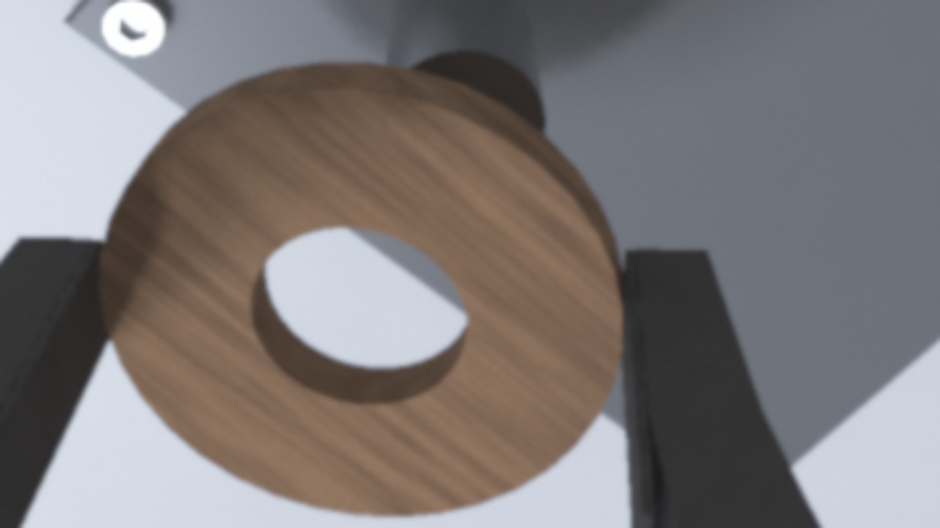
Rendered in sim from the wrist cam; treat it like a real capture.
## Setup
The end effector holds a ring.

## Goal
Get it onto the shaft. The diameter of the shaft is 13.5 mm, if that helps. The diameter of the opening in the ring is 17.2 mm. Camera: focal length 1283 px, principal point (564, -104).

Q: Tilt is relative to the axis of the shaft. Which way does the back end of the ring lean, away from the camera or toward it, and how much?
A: Away from the camera, 3 degrees.
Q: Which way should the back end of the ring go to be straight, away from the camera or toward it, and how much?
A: Toward the camera, 3 degrees.
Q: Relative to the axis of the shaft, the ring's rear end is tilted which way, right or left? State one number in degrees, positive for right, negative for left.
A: -9
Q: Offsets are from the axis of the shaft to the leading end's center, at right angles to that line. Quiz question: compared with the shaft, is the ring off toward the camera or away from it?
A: Away from it
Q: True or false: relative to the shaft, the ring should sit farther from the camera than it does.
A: False
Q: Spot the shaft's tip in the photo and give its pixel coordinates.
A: (463, 125)
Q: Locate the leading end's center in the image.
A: (370, 283)
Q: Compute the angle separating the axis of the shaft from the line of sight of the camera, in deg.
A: 29°
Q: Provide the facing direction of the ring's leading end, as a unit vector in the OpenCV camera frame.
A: [0.07, -0.37, 0.93]
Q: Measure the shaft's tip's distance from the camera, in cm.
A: 10.6 cm
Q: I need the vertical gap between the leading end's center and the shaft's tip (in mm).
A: 3.5 mm
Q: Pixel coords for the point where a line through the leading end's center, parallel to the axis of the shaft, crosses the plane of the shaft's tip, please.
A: (372, 257)
